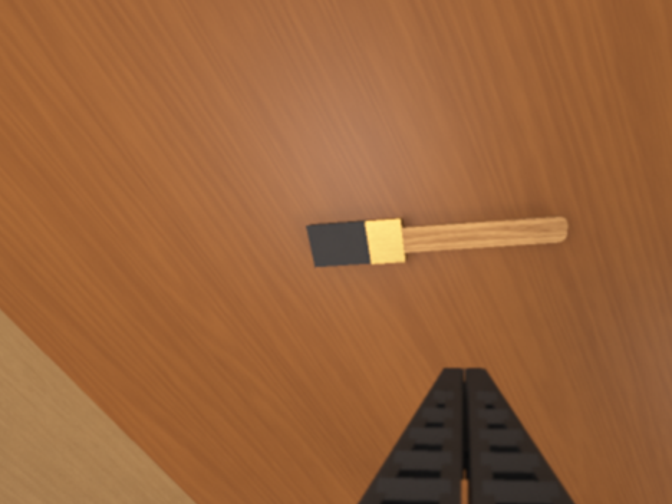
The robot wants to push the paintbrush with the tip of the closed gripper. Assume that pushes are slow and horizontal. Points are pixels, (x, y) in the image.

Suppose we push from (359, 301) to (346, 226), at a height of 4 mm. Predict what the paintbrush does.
It slides, and turns clockwise by about 15° (seen from above).
